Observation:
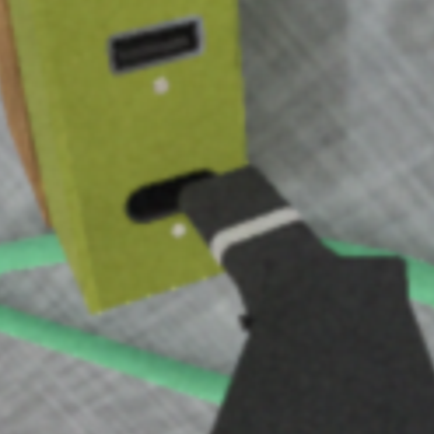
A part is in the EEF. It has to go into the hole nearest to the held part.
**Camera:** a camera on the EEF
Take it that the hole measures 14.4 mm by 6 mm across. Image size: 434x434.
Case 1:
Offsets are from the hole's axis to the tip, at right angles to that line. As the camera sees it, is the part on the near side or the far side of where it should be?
the near side
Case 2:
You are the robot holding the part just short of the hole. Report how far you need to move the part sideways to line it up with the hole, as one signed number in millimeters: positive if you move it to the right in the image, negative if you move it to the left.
-6 mm
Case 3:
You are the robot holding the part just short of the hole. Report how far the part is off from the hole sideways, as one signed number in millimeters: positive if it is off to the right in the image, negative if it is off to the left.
+6 mm
